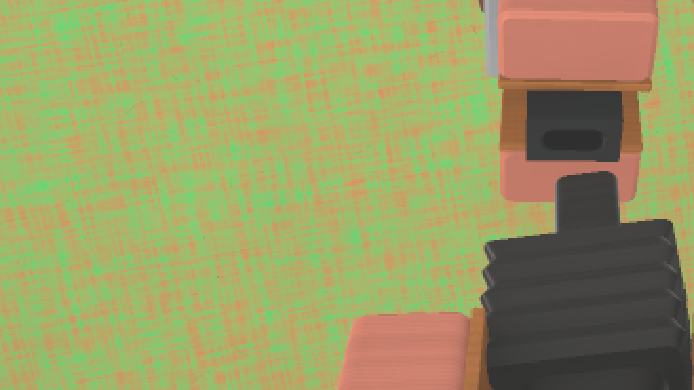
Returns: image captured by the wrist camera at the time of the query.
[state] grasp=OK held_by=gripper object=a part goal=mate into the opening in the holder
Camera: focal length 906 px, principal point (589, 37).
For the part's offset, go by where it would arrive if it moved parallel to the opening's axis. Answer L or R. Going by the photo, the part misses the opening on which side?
R
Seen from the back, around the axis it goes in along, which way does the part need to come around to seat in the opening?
Clockwise
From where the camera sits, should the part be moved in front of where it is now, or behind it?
behind
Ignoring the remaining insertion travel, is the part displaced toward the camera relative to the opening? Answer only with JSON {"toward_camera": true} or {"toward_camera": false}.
{"toward_camera": true}
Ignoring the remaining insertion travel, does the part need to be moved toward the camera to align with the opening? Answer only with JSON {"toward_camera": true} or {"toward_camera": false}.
{"toward_camera": false}
